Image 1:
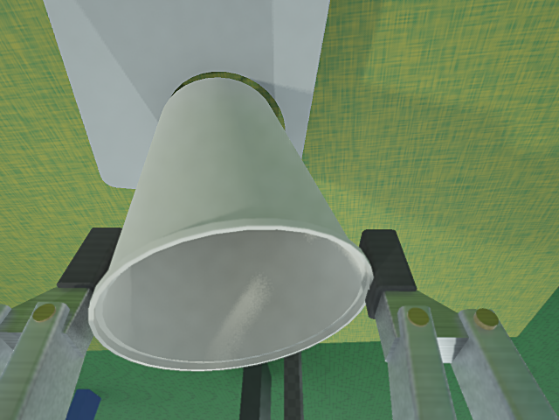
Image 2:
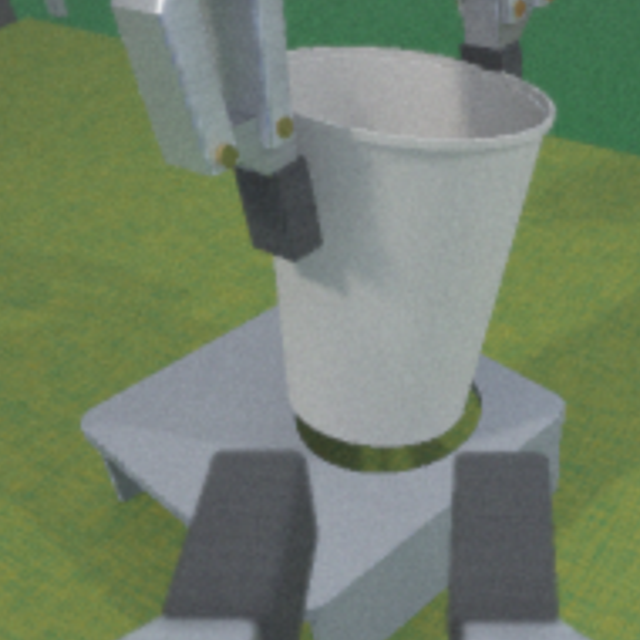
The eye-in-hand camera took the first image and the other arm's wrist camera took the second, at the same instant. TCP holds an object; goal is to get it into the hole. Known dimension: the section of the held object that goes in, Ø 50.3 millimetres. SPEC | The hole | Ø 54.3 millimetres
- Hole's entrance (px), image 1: (225, 131)
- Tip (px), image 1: (219, 133)
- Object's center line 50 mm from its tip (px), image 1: (229, 216)
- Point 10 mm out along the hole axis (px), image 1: (222, 143)
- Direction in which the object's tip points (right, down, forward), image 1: [-0.18, -0.71, 0.68]
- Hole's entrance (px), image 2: (389, 407)
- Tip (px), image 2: (377, 393)
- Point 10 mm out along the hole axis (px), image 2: (385, 381)
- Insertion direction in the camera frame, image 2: [0.03, 0.76, 0.65]
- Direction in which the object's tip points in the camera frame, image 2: [-0.13, 0.83, 0.55]
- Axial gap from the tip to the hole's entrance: 5.5 mm
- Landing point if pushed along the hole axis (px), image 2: (379, 408)
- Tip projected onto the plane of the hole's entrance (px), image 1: (221, 127)

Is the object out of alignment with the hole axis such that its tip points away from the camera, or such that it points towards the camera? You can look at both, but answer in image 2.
Towards

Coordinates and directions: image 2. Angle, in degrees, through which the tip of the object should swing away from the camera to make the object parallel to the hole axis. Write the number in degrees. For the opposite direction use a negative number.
5.8
